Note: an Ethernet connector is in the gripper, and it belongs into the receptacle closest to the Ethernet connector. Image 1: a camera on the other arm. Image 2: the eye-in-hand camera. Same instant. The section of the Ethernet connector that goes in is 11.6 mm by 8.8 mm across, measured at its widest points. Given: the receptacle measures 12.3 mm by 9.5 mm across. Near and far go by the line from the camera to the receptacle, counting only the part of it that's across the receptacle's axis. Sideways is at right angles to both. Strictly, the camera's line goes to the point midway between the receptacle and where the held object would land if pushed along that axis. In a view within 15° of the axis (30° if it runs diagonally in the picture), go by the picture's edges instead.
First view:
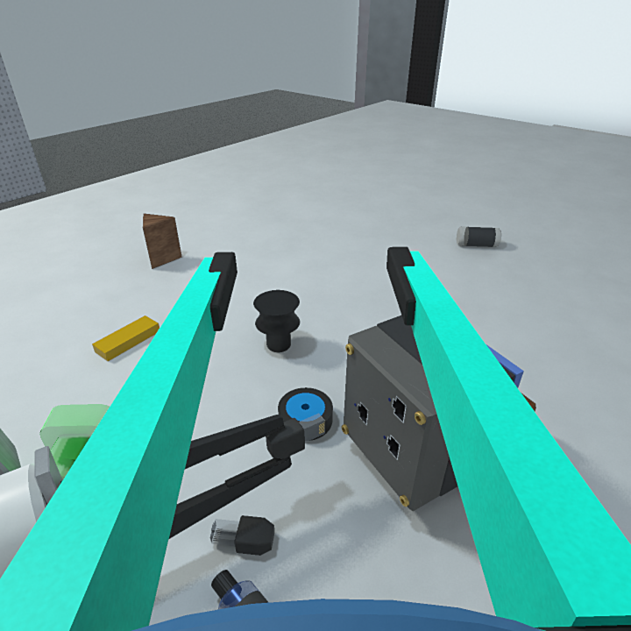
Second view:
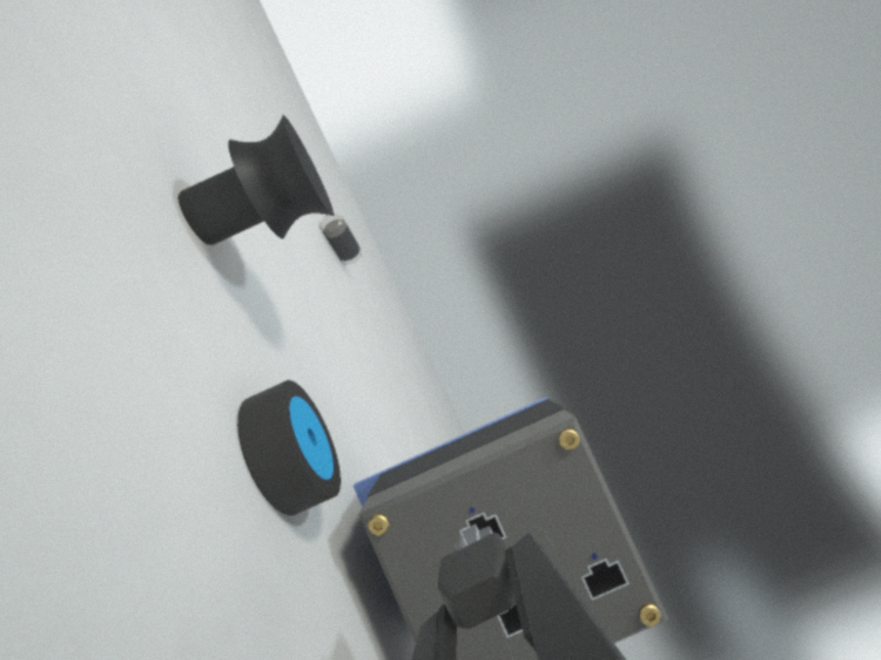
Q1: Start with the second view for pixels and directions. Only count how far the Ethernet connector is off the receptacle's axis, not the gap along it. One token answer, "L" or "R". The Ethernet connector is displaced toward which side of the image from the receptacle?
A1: L

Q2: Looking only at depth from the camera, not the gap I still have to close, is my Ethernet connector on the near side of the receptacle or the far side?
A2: It's on the near side.

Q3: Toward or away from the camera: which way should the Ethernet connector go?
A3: Away from the camera
